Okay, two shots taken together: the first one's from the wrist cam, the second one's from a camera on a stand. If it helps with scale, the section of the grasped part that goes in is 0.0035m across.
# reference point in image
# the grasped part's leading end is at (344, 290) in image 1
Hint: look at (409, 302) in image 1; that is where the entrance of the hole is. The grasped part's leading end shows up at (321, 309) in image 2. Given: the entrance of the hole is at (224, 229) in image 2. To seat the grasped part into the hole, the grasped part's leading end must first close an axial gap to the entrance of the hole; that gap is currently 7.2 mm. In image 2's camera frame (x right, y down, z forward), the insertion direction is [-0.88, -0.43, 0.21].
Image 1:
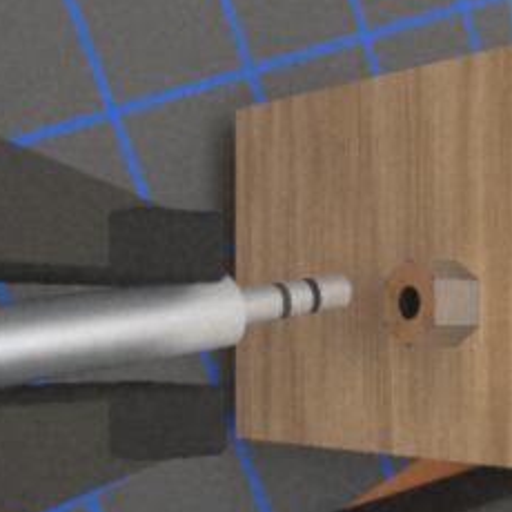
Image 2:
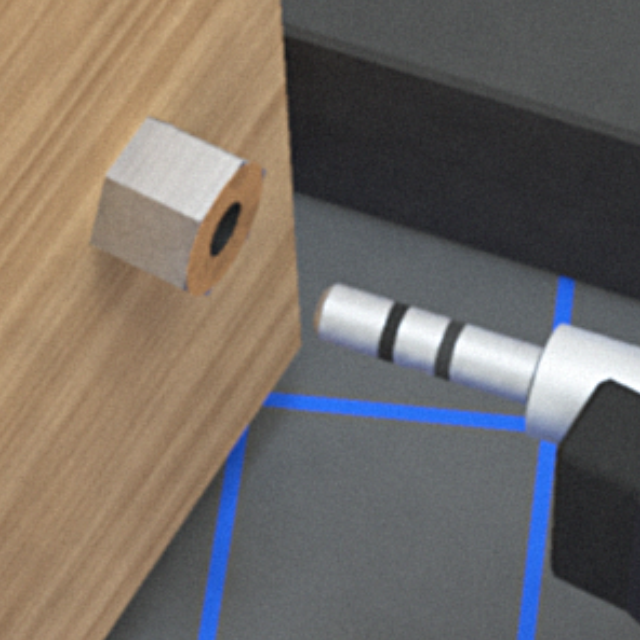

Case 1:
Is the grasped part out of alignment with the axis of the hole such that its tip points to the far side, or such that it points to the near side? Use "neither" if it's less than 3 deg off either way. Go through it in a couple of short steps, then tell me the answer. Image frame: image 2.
If it were straight, the grasped part would be seen about 74° from end-on
It's seen about 78° from end-on
Its rear end leans 78 - 74 = 4° to the far side, so its tip points to the near side
=> Near side
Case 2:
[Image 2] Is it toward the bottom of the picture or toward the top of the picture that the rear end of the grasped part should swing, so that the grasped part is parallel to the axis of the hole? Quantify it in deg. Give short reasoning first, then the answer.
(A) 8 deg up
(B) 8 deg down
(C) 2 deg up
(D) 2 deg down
Tip at (321, 309)
10 mm back along its center line: (480, 359)
If it were straight, that would be at (469, 381)
The difference has a component of 24.3 px toward the top of the picture
At about 17.05 px/mm, that's 24.3 / 17.05 = 1.4 mm
Its rear end leans asin(1.4 / 10) = 8° that way, so its tip points toward the bottom of the picture
=> B
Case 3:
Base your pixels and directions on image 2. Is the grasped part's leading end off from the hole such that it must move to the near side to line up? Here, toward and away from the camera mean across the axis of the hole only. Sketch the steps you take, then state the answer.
Image 2: tip at (321, 309), hole at (224, 229)
Image 1: tip at (344, 290), hole at (409, 302)
Let g be the gap along the axis, d the offset away from image 2's camera, and s the offset downward in image 2
s ≈ 1.8 mm
In image 2 it looks 7.1 mm out along the axis: 0.95 g + 0.31 d = 7.1
In image 1 it looks -1.1 mm across the axis (down is positive): 0.48 d - 0.88 s = -1.1
Solving: g = 7.1 mm, d = 1.0 mm
=> Yes
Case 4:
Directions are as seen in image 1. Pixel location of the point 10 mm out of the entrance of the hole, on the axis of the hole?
(331, 300)
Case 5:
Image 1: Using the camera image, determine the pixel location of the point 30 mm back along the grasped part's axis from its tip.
(59, 336)
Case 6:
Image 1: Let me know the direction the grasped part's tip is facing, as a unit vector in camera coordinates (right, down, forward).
[0.68, -0.16, 0.72]
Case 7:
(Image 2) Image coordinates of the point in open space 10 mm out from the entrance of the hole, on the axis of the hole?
(371, 299)
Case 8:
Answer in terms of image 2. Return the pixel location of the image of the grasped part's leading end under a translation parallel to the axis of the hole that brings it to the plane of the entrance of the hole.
(215, 258)
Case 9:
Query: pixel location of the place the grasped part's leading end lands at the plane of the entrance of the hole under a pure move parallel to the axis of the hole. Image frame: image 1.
(399, 291)
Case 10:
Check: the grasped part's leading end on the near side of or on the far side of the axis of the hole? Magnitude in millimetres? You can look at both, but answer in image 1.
Far side, 1.7 mm
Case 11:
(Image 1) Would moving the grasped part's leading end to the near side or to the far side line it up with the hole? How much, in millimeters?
Near side, 1.7 mm
